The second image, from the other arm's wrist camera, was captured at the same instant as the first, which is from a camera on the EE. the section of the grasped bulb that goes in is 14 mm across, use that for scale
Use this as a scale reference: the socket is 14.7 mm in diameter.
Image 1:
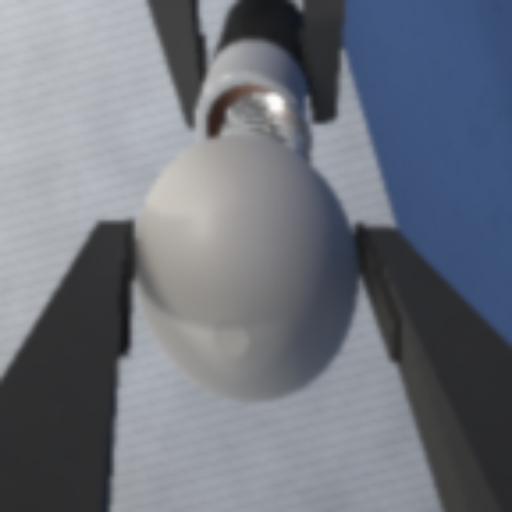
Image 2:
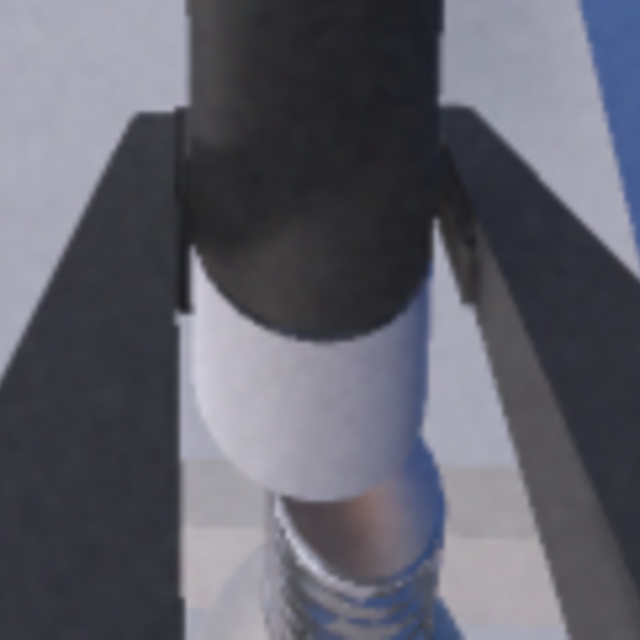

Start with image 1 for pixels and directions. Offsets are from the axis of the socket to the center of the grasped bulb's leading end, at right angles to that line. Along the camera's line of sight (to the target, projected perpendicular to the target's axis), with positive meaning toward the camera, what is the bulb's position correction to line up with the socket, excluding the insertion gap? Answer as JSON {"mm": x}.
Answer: {"mm": -3.4}

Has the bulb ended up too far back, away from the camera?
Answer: No

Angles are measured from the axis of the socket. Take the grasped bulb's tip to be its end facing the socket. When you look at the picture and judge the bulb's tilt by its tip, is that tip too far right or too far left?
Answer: The tip is too far right.

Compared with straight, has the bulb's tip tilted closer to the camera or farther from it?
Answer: Closer to the camera.

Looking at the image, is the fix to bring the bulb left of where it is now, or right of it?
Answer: The fix is to bring it left.
